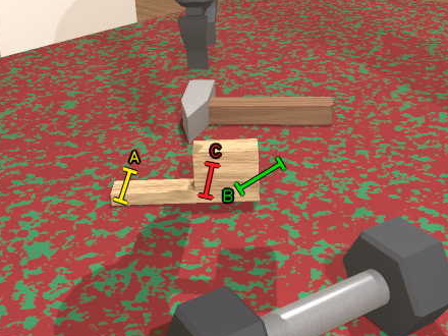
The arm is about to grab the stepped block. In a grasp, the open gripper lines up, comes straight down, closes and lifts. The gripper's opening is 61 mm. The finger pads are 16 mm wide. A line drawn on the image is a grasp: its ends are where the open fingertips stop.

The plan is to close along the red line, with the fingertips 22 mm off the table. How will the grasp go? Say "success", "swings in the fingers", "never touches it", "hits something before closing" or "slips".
success
